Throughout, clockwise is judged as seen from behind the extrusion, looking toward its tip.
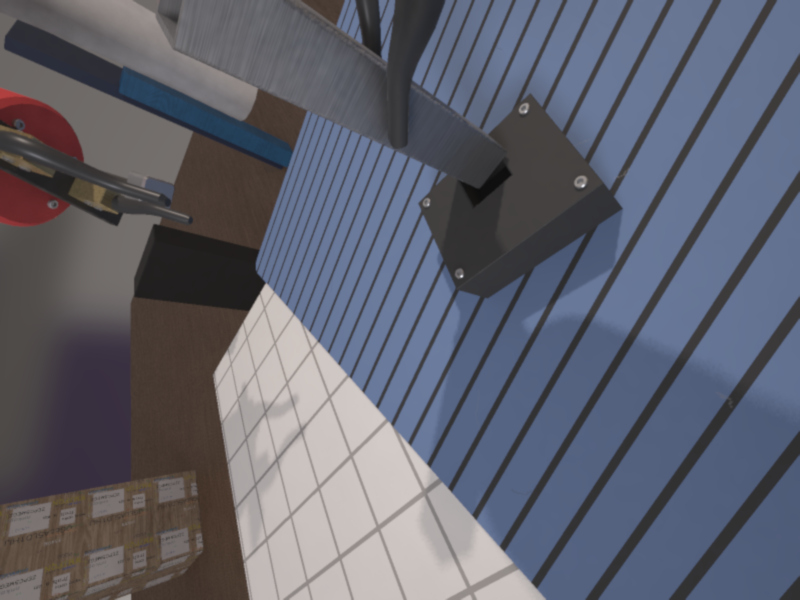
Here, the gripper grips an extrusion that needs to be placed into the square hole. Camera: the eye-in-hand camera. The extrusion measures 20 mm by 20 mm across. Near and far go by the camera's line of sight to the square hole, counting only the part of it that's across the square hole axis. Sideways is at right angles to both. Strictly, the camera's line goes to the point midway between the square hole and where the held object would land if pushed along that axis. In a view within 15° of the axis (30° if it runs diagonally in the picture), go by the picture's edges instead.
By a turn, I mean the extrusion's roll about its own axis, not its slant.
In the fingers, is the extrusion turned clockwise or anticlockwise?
Anticlockwise
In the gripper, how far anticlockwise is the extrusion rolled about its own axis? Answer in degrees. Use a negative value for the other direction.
+11
